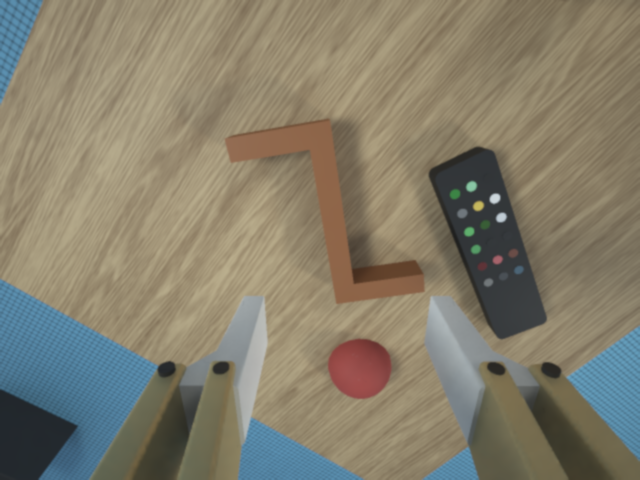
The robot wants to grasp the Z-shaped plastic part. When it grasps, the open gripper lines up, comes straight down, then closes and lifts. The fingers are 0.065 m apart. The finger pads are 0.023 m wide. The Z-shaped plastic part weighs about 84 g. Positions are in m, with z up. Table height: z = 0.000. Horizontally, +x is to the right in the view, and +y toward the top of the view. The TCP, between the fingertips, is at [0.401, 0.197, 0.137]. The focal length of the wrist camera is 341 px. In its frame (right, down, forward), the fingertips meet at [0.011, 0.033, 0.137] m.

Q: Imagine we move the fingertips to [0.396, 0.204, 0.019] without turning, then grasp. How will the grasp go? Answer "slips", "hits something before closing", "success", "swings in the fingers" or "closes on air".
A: success

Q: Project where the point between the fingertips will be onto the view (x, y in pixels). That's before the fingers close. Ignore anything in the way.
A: [328, 212]

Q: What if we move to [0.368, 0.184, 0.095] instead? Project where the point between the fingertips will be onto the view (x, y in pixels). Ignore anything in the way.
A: [278, 293]

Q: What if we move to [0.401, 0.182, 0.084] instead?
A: [339, 285]

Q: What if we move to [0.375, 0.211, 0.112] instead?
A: [286, 260]

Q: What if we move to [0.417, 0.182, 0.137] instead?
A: [384, 350]

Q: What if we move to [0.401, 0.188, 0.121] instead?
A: [343, 316]

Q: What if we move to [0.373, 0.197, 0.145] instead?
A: [273, 333]

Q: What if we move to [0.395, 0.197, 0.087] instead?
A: [329, 264]

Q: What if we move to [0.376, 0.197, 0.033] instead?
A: [299, 228]
